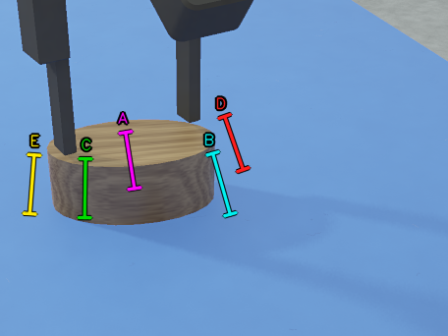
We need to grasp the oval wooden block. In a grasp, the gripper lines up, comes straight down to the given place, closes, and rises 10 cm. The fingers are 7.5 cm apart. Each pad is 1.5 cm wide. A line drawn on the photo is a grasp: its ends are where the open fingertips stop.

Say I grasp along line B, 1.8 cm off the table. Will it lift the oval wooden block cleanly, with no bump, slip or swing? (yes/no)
no
